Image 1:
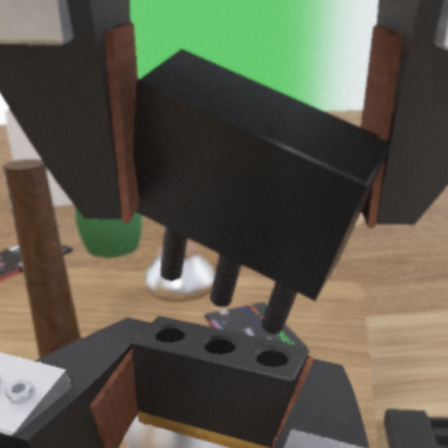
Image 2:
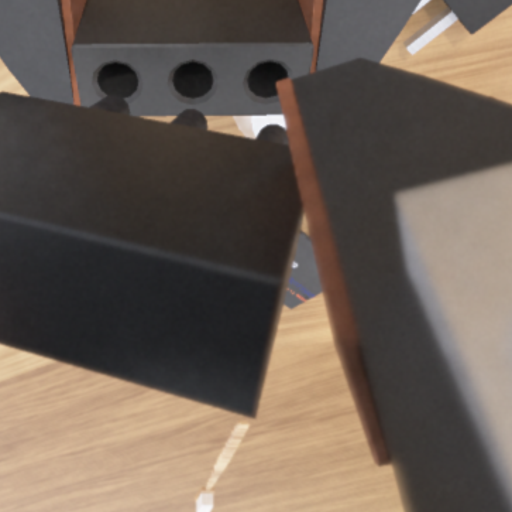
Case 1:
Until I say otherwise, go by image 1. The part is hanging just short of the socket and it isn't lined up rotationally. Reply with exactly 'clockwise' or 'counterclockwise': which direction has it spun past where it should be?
clockwise

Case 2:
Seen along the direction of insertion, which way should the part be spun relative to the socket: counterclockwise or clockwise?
It should be spun counterclockwise.

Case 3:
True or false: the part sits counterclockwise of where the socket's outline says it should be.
False.

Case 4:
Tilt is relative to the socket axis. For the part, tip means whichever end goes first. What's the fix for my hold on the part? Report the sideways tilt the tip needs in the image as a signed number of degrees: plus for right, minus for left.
9°

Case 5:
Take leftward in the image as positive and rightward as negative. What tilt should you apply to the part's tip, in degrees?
-9°

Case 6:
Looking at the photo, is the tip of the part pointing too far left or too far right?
It's pointing too far left.

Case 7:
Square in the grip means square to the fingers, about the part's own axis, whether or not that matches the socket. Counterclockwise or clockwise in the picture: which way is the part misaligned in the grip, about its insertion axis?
clockwise

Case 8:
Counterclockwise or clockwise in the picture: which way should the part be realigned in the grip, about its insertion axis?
counterclockwise

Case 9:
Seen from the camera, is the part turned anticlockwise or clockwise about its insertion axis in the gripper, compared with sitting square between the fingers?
Clockwise

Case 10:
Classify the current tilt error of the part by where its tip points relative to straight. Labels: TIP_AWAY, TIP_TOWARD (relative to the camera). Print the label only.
TIP_AWAY

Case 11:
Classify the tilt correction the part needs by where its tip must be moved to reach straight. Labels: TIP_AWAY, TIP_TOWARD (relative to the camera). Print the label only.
TIP_TOWARD
